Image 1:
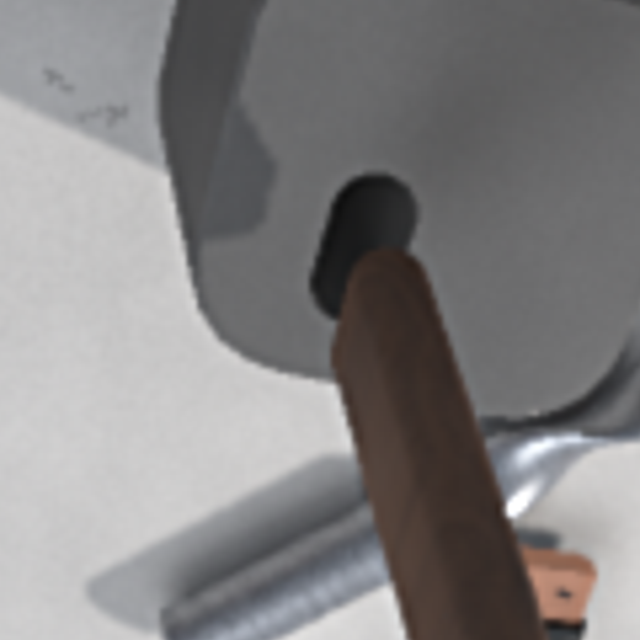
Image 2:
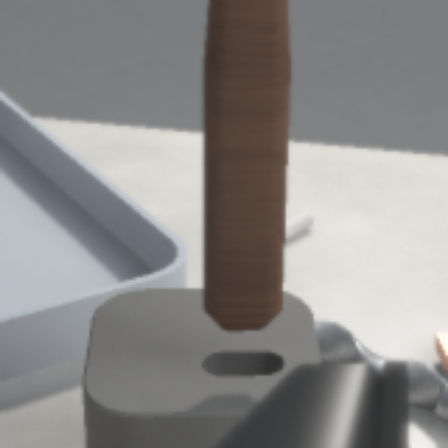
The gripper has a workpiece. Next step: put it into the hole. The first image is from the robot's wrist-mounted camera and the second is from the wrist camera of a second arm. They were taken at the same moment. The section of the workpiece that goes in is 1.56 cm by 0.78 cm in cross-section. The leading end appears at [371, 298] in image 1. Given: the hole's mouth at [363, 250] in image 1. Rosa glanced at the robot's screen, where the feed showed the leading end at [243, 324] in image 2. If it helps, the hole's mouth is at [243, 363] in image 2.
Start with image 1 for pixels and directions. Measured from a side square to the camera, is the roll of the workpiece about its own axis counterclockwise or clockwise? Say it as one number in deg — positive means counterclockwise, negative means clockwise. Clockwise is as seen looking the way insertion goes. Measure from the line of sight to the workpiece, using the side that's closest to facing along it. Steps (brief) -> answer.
Across its leading end, its midline runs from [349, 294] to [394, 302]
Square to the camera, that would run from [349, 305] to [394, 291]
So it's rolled about 30° clockwise
So: -30
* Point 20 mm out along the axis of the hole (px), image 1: [397, 357]
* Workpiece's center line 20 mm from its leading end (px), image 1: [406, 412]
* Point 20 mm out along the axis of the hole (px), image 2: [244, 279]
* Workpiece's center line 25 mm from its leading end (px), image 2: [245, 214]
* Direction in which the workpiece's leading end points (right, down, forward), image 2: [-0.09, 0.88, 0.46]
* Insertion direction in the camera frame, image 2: [-0.09, 0.88, 0.46]
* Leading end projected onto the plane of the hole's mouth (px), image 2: [242, 366]
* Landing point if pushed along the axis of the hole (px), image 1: [355, 246]
